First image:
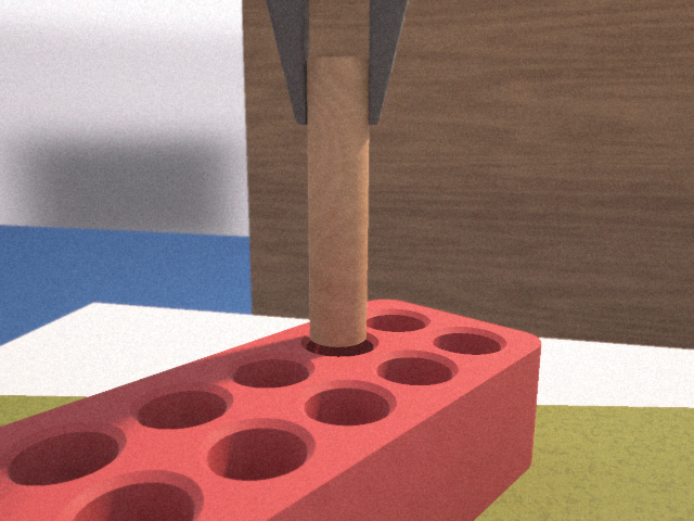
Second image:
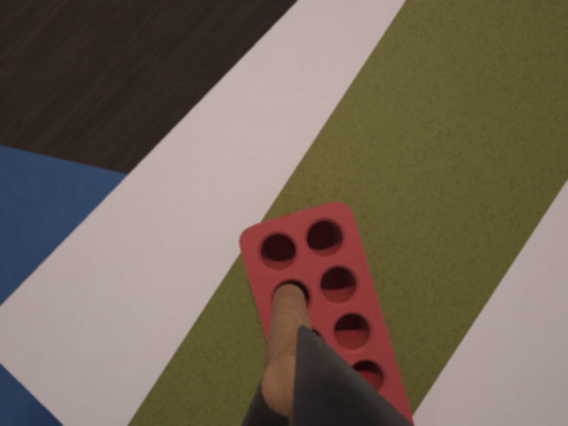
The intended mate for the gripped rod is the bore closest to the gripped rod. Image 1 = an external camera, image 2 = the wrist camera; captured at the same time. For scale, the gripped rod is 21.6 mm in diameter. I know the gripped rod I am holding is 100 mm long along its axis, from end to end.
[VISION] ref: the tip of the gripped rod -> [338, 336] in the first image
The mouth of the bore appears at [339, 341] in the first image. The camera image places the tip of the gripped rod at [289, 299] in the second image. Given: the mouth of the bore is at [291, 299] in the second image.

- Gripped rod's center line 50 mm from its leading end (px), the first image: [338, 205]
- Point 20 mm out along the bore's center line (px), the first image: [339, 290]
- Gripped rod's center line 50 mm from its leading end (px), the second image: [290, 329]
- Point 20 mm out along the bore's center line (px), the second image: [292, 309]
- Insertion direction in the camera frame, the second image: [0.00, 0.00, 1.00]
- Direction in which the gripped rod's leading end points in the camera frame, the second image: [0.00, 0.00, 1.00]
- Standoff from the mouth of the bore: 1 mm
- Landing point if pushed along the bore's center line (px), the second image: [289, 299]
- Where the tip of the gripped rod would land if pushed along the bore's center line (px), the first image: [338, 339]
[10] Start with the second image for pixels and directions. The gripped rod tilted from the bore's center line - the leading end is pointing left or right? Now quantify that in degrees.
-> 0°
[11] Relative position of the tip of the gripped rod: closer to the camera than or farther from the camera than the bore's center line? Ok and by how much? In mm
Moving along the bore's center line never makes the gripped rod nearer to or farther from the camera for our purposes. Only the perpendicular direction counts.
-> 0 mm
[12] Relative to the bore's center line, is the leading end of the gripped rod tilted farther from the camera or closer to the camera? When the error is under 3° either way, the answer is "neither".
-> neither
